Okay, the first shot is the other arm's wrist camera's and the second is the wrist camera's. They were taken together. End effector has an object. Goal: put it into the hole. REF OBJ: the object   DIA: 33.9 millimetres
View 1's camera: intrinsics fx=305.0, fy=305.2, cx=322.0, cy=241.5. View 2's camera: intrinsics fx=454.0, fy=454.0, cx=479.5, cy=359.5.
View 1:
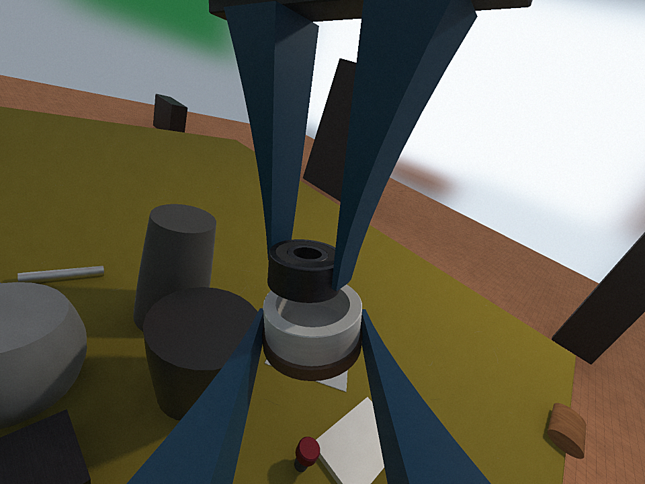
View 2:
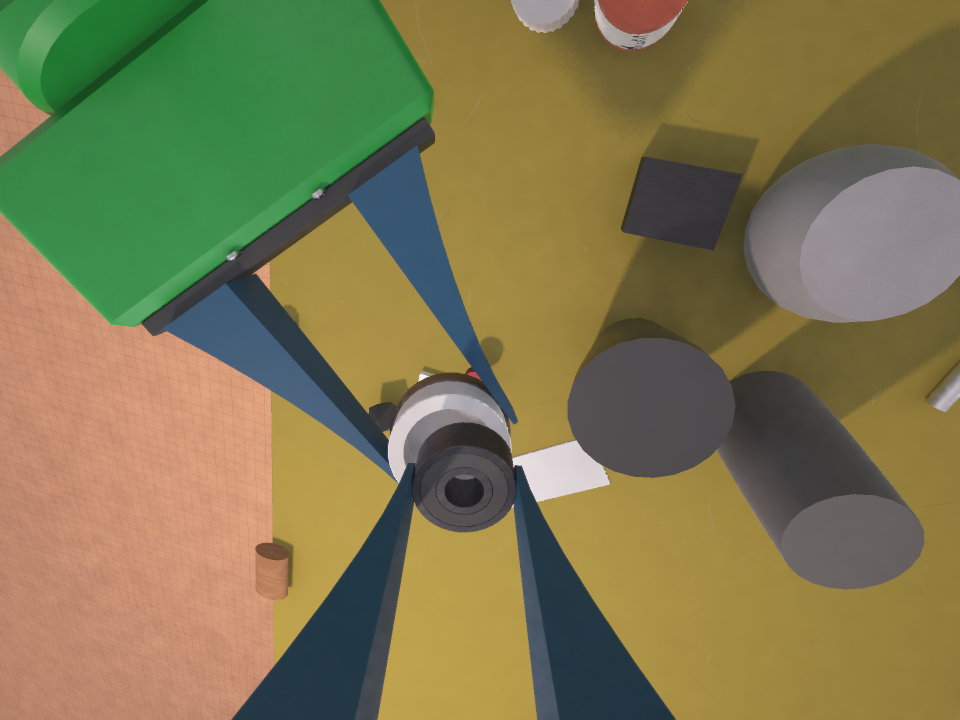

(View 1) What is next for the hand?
Tilt the object's tail end 5.6 deg left and 4.5 deg towards the camera, pivoting on its leading end. Move the object 4.1 mm right and 3.4 mm towards the camera. Then guide it straight in.
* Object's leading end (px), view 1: (304,282)
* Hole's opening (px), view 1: (312,301)
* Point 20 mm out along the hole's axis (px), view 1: (313,264)
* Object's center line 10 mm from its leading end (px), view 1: (306,263)
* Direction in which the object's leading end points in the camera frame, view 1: [-0.12, 0.93, 0.36]
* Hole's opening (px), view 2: (450,453)
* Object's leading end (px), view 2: (465,464)
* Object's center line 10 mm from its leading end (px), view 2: (464,481)
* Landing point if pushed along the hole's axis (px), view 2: (464,454)
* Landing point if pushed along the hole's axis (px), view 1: (304,297)
